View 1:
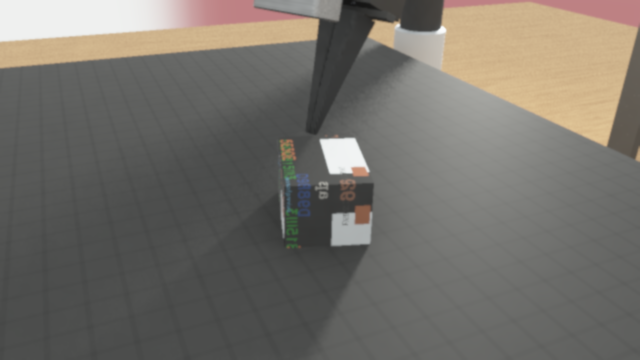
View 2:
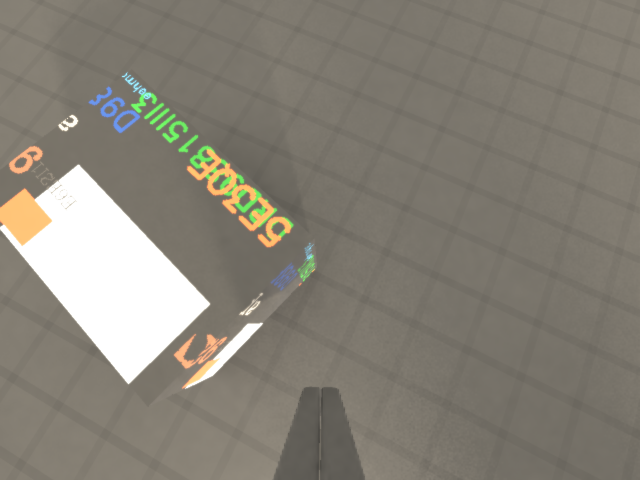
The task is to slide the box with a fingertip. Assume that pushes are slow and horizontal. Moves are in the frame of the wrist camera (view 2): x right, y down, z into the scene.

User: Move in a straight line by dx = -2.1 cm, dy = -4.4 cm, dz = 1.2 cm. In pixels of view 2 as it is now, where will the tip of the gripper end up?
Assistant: (257, 245)

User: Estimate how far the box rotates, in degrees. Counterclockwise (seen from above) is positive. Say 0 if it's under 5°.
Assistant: 13

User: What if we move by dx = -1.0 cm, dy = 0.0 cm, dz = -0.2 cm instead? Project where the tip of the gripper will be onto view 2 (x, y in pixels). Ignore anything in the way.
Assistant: (285, 396)

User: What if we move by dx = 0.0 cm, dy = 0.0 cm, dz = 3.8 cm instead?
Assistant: (320, 350)

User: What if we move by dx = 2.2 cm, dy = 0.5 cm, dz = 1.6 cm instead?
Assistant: (383, 384)

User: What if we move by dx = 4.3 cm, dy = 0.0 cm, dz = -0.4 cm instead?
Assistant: (470, 400)

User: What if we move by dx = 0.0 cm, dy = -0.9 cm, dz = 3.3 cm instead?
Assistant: (320, 333)

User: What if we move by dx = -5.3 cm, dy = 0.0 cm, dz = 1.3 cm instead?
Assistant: (166, 375)
